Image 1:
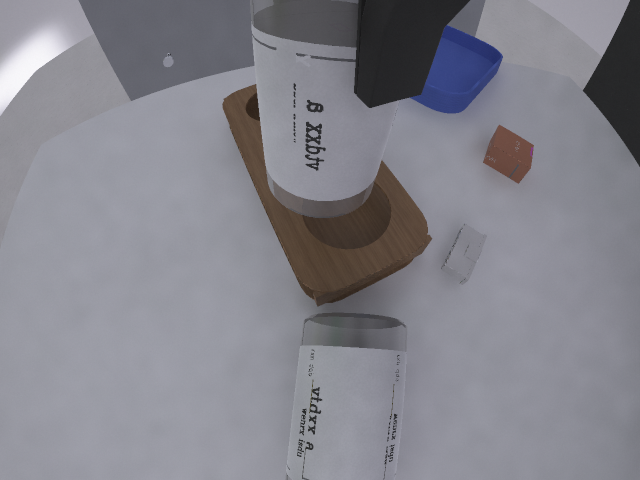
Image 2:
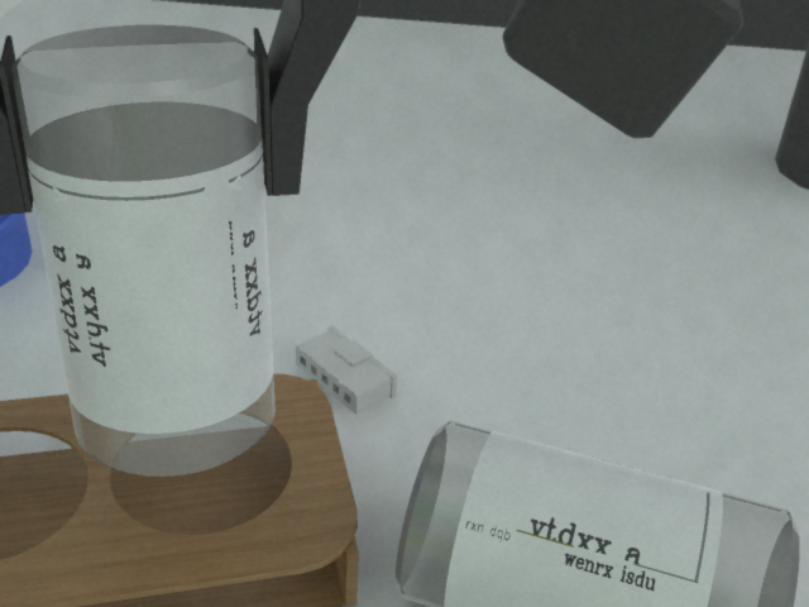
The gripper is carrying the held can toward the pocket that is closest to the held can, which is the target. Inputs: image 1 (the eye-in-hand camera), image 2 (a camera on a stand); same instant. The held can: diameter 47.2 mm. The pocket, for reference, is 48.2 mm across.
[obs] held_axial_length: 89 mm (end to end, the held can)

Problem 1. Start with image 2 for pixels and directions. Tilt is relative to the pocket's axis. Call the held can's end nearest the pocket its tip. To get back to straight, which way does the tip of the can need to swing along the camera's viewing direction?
Away from the camera

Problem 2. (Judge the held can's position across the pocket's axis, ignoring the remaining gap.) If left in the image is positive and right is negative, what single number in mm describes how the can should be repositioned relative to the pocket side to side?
-5 mm

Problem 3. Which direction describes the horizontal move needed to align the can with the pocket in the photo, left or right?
Right

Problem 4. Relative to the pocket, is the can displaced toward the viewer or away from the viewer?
Toward the viewer

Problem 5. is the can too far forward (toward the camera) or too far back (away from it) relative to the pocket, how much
too far forward, 12 mm
